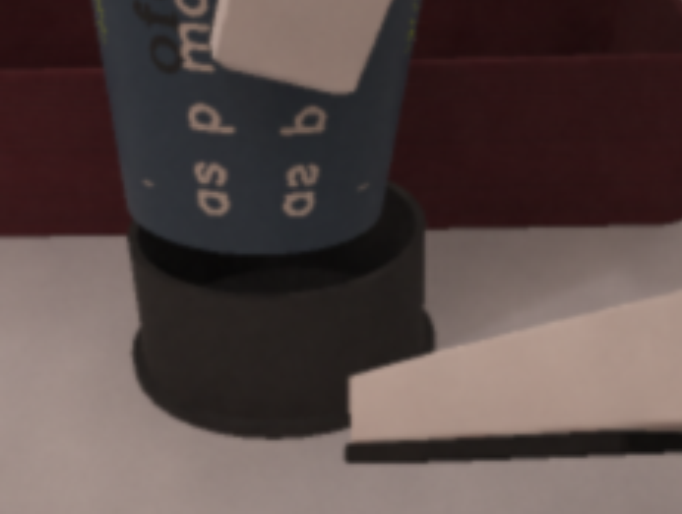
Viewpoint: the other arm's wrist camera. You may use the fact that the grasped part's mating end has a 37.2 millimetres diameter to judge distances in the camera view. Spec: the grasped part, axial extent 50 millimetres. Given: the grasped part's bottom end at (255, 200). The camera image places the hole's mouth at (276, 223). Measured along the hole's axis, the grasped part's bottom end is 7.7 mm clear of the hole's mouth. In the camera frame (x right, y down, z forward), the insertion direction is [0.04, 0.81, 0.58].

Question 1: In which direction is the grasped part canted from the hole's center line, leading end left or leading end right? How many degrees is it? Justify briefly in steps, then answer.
Leading end at (255, 200)
10 mm back along its center line: (256, 134)
If it were straight, that would be at (250, 135)
The difference has a component of 5.6 px right
At about 7.05 px/mm, that's 5.6 / 7.05 = 0.8 mm
Its tail end leans asin(0.8 / 10) = 5° that way, so its leading end points left
Answer: Left, 5°
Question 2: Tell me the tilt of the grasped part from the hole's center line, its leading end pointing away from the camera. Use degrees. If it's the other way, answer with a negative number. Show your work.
Leading end at (255, 200)
10 mm back along its center line: (256, 134)
If it were straight, that would be at (250, 135)
The difference has a component of 1.5 px away from the camera
At about 2.76 px/mm, that's 1.5 / 2.76 = 0.5 mm
Its tail end leans asin(0.5 / 10) = 3° that way, so its leading end points toward the camera
Answer: -3
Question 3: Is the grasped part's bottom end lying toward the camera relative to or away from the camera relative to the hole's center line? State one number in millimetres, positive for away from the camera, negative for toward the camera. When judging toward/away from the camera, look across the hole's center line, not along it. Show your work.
Leading end at (255, 200), hole at (276, 223)
Gap along the axis ≈ 7.7 mm
Pushed straight in, it lands at (258, 246)
Its miss has a component of 22.0 px toward the camera
Scale that way ≈ 3.02 px/mm
Offset = 22.0 / 3.02 = 7.3 mm
Answer: -7.3
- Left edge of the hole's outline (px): (137, 232)
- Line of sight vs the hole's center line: 63°
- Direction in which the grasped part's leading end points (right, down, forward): [-0.04, 0.85, 0.53]
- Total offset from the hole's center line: 7.9 mm
